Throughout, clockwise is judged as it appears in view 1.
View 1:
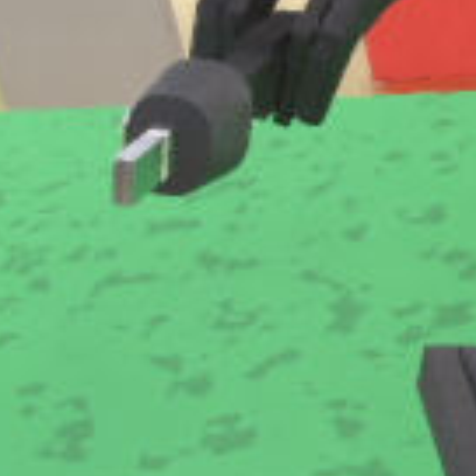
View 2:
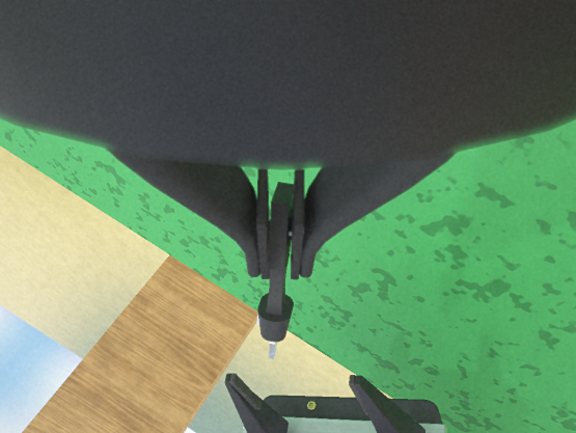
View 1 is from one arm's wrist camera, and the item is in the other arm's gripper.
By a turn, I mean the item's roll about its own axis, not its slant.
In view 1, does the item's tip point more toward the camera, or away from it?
Toward
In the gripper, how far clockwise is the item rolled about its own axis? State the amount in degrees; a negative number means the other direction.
-11
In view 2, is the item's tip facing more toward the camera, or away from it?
Away
